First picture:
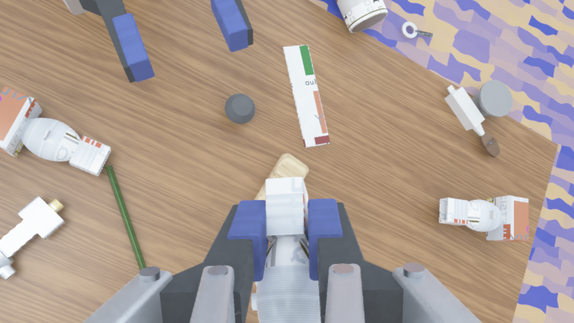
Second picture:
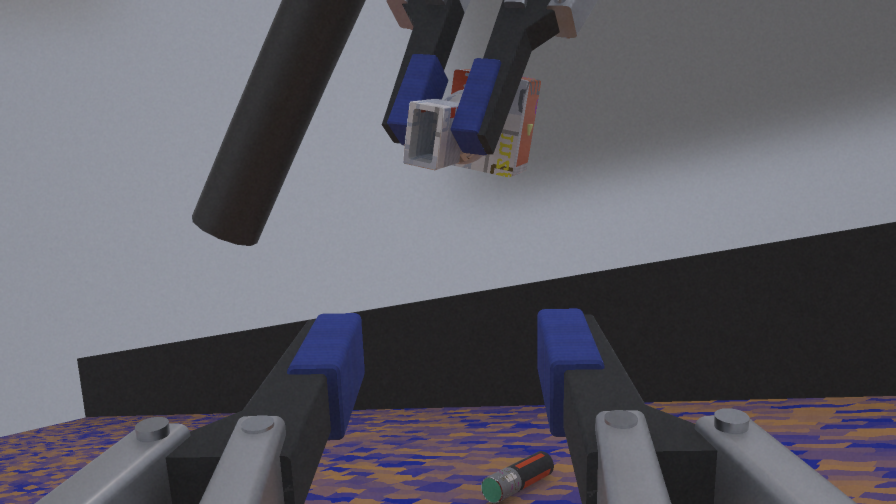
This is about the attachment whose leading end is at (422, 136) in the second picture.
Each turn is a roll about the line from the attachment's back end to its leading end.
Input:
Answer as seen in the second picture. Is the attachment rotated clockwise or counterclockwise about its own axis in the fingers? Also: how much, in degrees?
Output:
Clockwise, 5°
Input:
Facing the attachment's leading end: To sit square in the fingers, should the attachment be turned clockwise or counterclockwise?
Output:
Counterclockwise
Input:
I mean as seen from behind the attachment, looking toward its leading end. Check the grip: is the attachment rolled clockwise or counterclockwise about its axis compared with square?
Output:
Counterclockwise
